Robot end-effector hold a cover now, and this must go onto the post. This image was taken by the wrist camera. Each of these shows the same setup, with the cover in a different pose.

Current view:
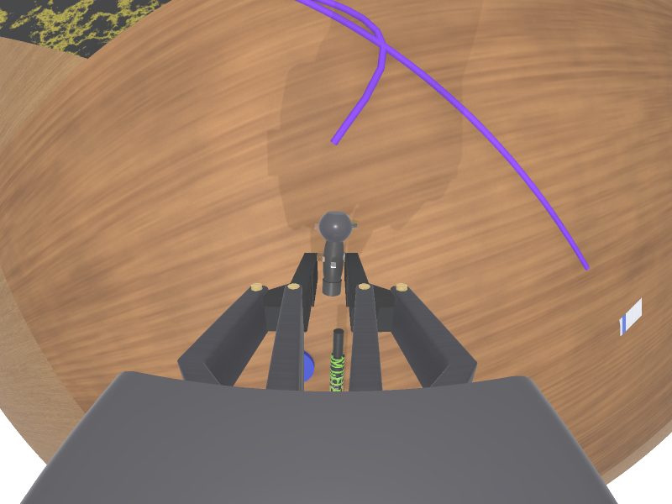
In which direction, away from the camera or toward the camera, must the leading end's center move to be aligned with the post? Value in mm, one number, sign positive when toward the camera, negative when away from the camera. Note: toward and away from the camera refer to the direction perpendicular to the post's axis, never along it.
-2.5
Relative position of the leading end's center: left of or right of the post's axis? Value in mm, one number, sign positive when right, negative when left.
-5.1
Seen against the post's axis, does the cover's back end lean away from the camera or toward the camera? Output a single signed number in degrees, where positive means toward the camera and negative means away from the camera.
0
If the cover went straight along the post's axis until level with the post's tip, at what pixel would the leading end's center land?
(330, 333)
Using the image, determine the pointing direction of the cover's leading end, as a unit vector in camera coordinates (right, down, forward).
[-0.06, 0.95, 0.30]

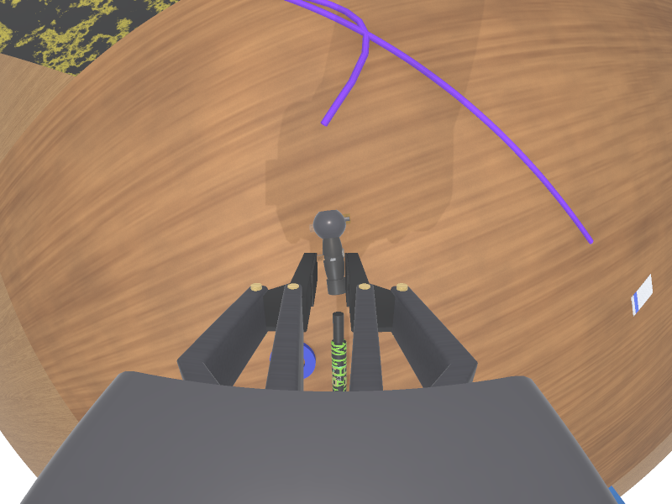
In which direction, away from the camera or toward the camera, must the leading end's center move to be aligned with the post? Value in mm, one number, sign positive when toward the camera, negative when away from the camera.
-3.1
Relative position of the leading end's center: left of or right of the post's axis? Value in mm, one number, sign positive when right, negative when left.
-0.1
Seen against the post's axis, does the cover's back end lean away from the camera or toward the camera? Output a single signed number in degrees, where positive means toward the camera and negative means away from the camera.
-7
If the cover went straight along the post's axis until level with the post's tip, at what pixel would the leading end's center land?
(338, 315)
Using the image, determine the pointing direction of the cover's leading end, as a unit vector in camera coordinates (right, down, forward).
[0.12, 0.99, 0.10]

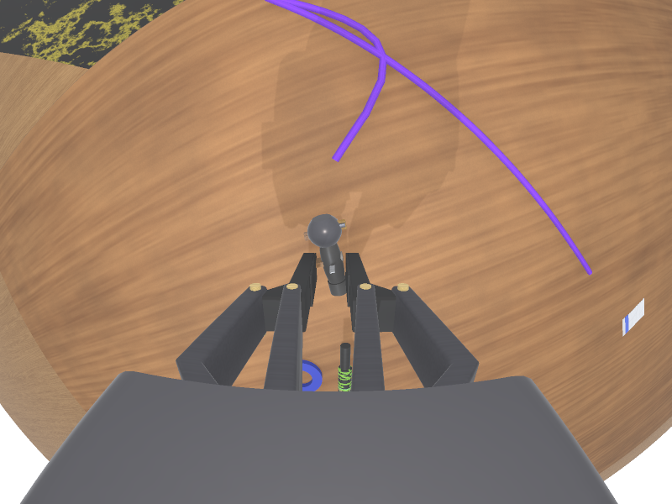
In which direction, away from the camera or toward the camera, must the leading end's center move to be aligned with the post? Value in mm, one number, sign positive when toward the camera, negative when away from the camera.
1.6
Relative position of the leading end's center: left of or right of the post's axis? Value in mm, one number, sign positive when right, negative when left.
-3.8
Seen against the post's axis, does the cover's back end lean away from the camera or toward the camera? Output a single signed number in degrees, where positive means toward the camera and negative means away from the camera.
8
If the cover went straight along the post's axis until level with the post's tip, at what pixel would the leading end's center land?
(339, 343)
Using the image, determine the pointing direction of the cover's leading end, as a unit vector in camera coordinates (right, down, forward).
[0.21, 0.88, 0.43]

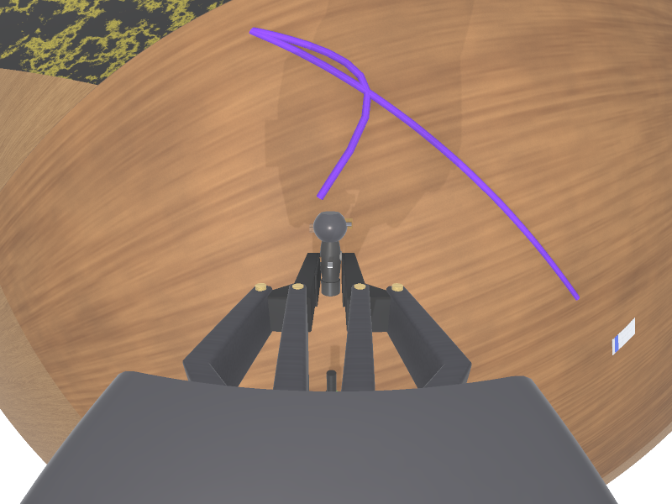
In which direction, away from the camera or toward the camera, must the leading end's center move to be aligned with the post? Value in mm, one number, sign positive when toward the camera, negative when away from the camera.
0.0
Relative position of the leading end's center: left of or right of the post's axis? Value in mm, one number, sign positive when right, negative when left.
0.0
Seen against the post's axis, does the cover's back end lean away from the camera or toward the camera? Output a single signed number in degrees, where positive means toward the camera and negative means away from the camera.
0
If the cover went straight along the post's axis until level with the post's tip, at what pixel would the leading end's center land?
(331, 372)
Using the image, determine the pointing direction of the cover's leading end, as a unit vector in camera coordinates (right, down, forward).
[0.00, 0.96, 0.30]

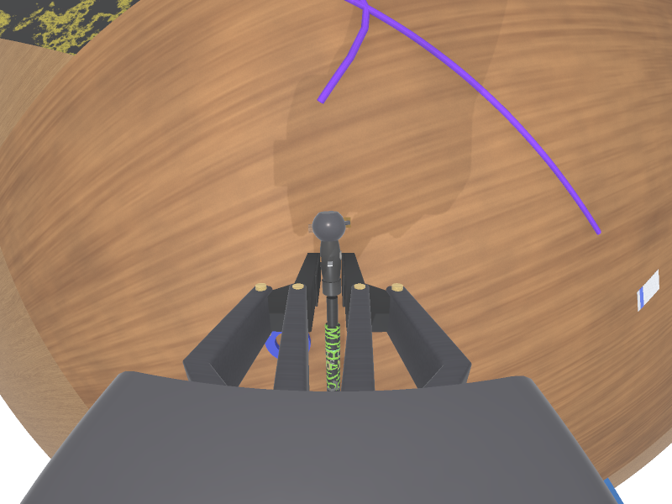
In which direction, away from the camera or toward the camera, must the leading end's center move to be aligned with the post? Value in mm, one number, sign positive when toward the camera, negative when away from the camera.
-0.2
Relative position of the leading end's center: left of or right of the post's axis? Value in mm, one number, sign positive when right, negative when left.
0.0
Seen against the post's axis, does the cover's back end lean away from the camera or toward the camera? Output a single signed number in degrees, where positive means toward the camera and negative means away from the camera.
-1
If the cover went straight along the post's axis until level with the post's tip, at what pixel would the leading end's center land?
(332, 297)
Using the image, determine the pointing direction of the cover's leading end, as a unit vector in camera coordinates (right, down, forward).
[0.04, 0.96, 0.27]

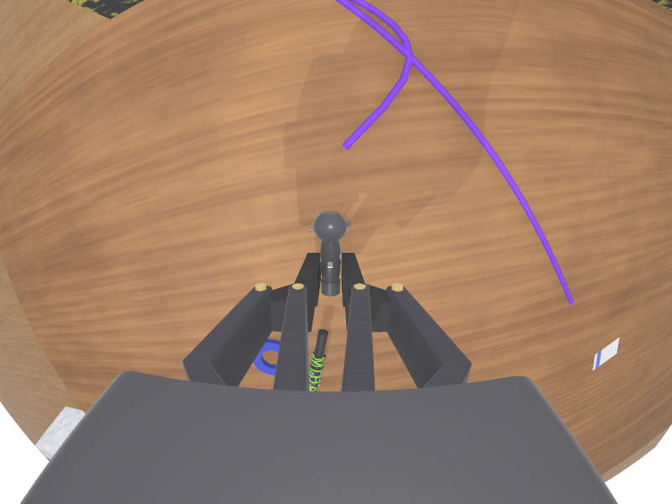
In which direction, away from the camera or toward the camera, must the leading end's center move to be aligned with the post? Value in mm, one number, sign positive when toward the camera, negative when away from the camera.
-4.0
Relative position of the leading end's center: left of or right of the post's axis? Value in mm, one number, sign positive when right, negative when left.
-0.1
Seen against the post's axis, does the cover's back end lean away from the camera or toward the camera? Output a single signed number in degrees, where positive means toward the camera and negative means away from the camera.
-2
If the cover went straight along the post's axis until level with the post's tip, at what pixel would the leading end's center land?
(322, 335)
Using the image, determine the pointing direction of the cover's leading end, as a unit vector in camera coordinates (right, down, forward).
[0.00, 0.96, 0.30]

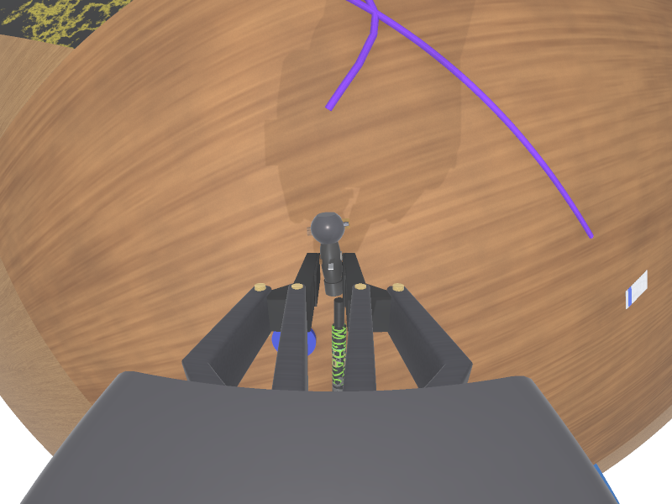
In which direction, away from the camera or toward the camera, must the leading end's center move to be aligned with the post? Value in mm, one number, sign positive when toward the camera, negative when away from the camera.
-5.3
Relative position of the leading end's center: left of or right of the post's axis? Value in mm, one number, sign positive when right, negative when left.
-2.7
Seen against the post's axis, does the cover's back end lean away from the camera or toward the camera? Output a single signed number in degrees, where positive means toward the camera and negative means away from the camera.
1
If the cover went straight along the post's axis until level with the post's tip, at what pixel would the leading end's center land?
(334, 304)
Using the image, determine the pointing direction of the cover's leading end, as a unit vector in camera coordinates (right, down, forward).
[0.09, 0.93, 0.35]

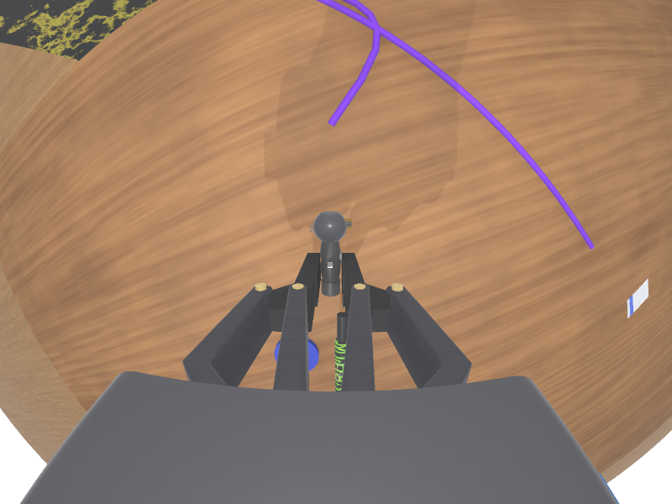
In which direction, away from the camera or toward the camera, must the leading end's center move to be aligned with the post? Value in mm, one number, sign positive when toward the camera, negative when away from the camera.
-3.2
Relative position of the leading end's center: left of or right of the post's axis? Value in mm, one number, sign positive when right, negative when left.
-6.8
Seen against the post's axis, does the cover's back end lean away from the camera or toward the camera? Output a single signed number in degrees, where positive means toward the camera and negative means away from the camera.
0
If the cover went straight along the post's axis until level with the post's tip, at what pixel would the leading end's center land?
(331, 317)
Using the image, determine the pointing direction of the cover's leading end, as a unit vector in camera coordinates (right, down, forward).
[0.01, 0.96, 0.30]
